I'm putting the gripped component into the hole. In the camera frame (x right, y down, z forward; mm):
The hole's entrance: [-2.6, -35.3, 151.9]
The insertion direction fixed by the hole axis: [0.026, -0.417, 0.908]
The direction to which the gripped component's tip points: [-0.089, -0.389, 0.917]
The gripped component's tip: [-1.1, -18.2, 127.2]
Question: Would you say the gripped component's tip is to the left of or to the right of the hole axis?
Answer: Right

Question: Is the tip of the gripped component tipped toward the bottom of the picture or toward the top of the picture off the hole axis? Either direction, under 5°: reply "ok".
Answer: ok

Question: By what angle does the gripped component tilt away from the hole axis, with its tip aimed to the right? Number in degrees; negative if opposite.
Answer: -7

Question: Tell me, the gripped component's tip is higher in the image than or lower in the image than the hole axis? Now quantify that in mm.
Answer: 5.2 mm lower
